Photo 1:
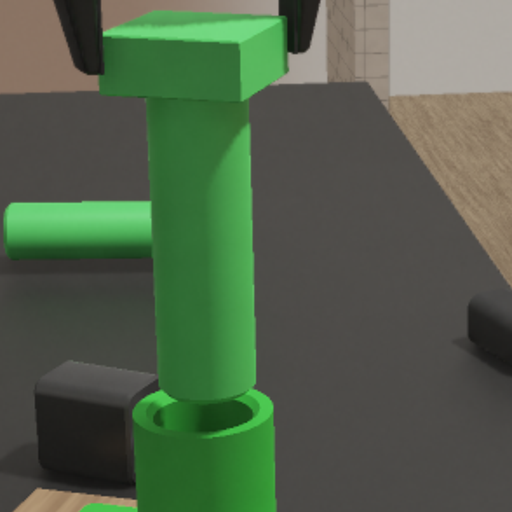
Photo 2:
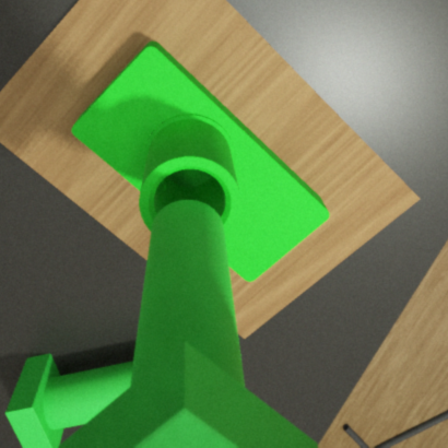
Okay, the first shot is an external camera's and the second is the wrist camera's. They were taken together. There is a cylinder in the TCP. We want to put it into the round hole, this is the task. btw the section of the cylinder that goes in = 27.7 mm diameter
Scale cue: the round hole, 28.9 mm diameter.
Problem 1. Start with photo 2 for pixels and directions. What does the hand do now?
Move the cylinder 0.9 mm to the right and 6.2 mm nearer to the camera. Then guide it straight in.
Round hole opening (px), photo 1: (203, 409)
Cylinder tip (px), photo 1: (207, 387)
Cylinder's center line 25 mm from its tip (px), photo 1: (204, 304)
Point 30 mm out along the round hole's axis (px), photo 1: (199, 311)
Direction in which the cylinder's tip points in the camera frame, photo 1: [0.00, 0.96, 0.29]
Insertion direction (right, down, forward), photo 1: [0.00, 0.96, 0.29]
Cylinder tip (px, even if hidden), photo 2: (187, 229)
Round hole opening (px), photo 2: (189, 204)
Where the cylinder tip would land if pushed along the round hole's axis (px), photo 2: (187, 217)
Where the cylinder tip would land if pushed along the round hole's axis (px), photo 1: (208, 417)
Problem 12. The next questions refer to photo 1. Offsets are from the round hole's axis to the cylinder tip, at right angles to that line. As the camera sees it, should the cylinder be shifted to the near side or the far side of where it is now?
the far side
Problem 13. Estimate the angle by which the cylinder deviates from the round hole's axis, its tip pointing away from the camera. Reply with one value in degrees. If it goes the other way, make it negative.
0.0
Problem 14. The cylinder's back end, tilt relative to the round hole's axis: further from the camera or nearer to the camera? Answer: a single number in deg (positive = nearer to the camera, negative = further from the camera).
0.0
